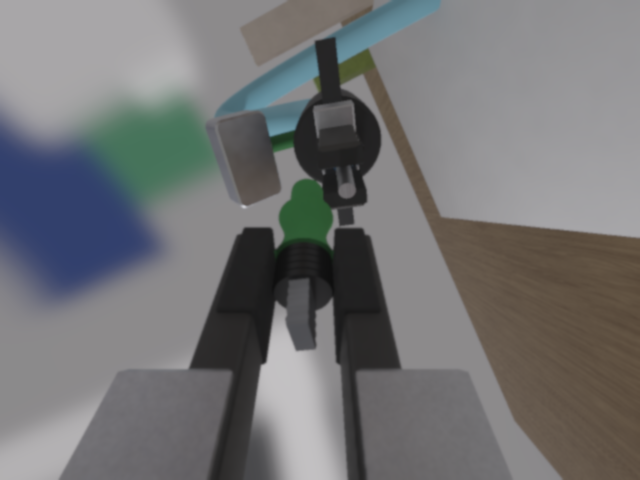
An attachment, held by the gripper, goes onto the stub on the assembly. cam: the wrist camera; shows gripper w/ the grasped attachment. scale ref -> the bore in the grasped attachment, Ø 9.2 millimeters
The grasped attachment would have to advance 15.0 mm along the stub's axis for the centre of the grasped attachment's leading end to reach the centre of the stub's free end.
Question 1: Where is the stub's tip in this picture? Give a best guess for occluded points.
(347, 190)
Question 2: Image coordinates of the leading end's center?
(307, 192)
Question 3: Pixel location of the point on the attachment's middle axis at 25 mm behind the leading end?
(305, 225)
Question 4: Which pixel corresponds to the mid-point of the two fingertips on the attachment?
(304, 256)
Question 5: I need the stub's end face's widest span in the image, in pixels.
17
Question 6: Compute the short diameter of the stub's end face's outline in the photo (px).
15
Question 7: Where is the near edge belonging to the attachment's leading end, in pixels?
(305, 178)
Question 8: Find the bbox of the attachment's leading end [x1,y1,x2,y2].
[291, 178, 322, 206]
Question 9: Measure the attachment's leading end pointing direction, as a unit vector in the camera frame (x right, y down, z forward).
[-0.02, -0.63, 0.78]
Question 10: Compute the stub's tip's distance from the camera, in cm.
14.8 cm
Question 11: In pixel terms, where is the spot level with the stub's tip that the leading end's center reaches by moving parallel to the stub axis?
(308, 177)
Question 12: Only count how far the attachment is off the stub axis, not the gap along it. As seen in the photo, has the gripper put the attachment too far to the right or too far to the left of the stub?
It has put it too far to the left.
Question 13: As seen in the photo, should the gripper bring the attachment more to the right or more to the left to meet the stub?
It should bring it more to the right.
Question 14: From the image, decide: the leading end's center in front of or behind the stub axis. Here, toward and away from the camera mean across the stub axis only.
in front
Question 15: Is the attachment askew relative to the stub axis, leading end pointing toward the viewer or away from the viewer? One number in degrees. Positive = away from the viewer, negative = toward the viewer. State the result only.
0
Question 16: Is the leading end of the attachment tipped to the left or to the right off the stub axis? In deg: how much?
0 deg
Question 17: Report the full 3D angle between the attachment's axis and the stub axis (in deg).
1
